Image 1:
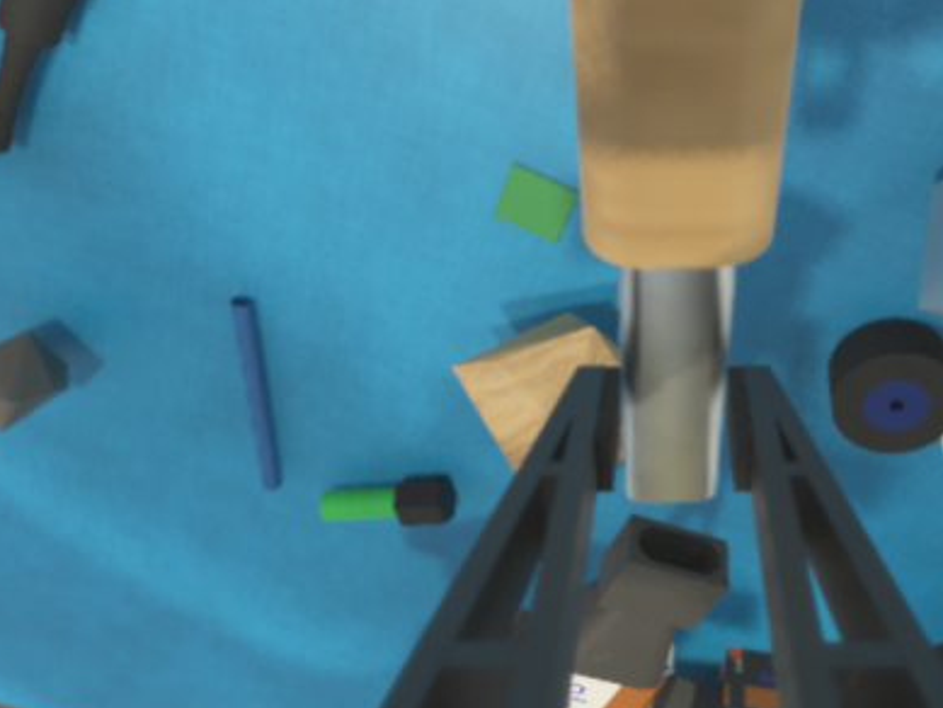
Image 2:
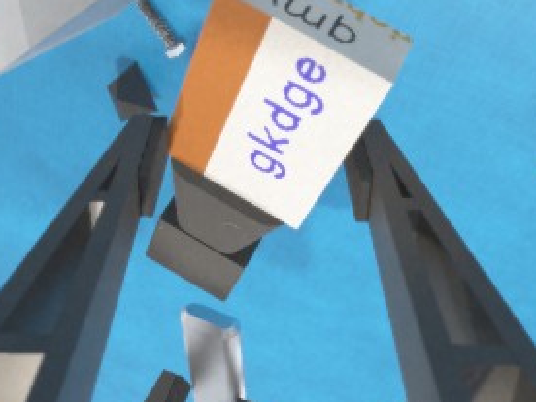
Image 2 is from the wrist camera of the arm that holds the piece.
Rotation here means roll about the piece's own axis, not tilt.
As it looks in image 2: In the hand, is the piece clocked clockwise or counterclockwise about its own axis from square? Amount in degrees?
23° clockwise
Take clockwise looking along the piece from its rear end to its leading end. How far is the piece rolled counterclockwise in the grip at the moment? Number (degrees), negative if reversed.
-23
